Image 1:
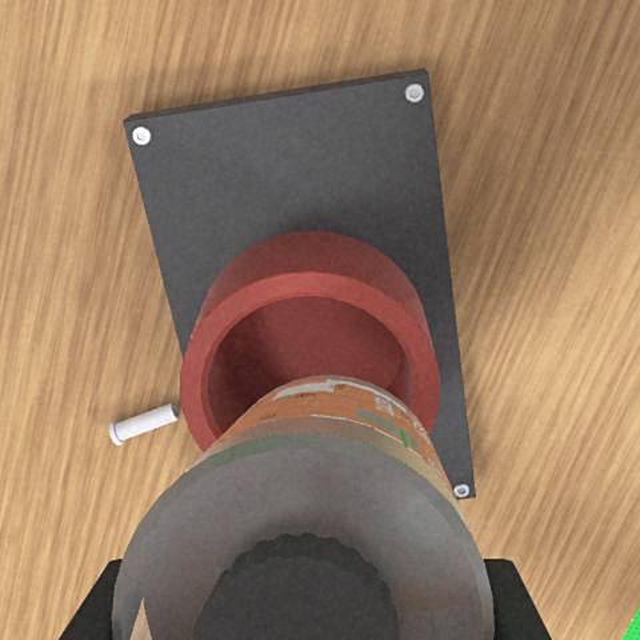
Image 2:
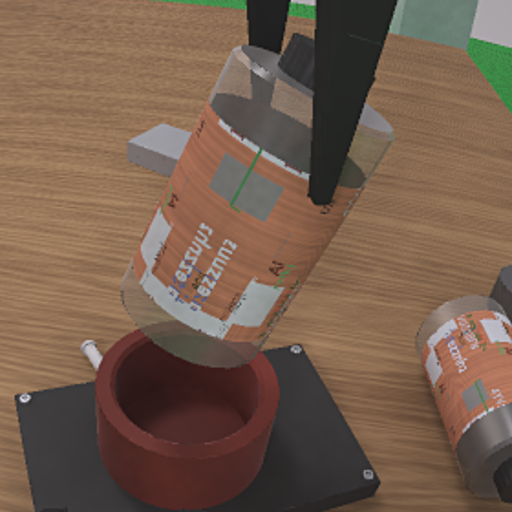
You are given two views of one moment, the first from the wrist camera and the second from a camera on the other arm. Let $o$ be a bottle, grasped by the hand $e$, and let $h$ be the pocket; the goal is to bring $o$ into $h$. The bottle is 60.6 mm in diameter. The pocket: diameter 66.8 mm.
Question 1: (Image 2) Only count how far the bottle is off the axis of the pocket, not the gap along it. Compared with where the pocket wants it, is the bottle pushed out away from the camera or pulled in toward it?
Pulled in

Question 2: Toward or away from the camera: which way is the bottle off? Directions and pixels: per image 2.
Toward the camera

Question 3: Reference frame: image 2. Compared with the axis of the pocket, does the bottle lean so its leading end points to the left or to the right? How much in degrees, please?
left, 20.1 deg

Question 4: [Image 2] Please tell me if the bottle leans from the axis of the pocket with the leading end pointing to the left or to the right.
left

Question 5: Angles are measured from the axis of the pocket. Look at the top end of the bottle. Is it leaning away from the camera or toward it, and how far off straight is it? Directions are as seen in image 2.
Away from the camera, 7.2 degrees

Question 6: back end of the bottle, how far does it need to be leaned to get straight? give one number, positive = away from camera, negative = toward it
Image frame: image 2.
-7.2°
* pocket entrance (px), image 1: [310, 394]
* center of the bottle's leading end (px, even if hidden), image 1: [329, 483]
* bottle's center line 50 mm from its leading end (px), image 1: [319, 534]
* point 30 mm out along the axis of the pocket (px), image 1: [307, 442]
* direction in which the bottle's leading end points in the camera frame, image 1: [0.02, -0.03, 1.00]
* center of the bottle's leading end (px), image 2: [189, 316]
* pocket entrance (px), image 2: [188, 382]
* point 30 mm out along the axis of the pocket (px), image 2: [193, 334]
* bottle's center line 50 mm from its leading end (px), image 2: [247, 213]
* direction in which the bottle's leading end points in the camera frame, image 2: [-0.38, 0.72, 0.58]
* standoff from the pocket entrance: 4.62 cm
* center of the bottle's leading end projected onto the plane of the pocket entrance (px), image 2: [182, 393]
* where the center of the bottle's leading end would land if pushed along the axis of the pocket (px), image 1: [330, 403]

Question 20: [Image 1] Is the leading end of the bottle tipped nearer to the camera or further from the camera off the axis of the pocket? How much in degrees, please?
further, 21.1 deg

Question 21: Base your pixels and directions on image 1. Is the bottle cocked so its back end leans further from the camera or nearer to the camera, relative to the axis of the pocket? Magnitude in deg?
nearer, 21.1 deg

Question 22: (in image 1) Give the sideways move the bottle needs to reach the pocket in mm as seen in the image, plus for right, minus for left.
-6.5 mm

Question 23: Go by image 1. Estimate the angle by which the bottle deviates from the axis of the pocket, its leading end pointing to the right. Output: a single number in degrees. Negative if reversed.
+2.9

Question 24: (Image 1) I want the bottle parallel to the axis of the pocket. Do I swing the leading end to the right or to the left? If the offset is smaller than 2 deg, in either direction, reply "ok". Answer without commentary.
left
